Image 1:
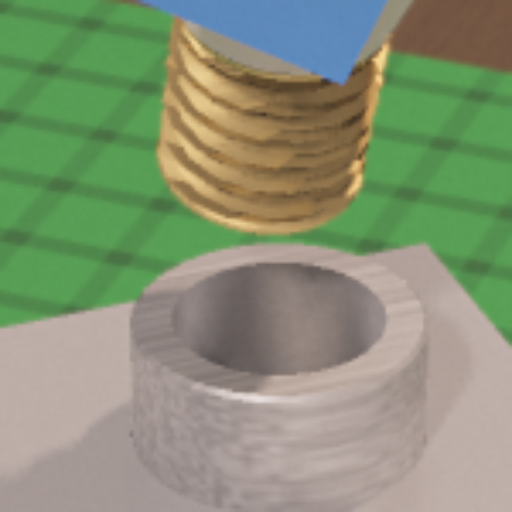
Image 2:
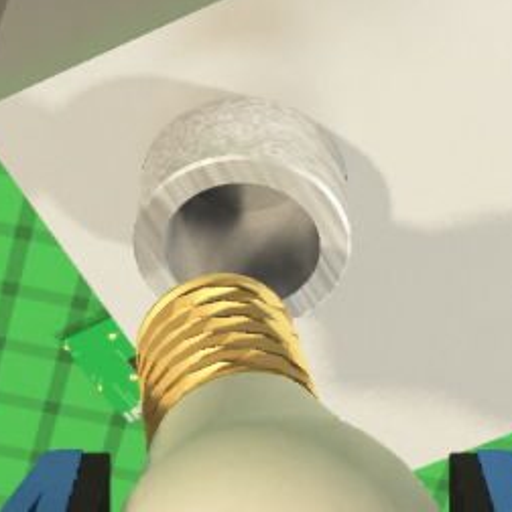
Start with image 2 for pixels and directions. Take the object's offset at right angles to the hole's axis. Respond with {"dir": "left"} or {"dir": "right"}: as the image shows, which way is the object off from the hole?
{"dir": "left"}
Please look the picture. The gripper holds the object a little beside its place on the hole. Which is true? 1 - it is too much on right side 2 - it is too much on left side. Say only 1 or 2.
2
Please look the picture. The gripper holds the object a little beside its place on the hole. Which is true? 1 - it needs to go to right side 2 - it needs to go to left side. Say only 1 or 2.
1
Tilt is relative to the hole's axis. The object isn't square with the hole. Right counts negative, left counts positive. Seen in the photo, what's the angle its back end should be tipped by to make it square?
11°
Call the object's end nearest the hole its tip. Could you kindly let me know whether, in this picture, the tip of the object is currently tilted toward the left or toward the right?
The tip is tilted toward the left.
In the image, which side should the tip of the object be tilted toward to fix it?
Right
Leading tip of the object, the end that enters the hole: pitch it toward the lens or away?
Toward the lens
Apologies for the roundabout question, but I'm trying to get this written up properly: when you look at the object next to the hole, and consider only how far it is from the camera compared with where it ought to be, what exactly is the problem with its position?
It's too far from the camera
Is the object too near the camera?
No
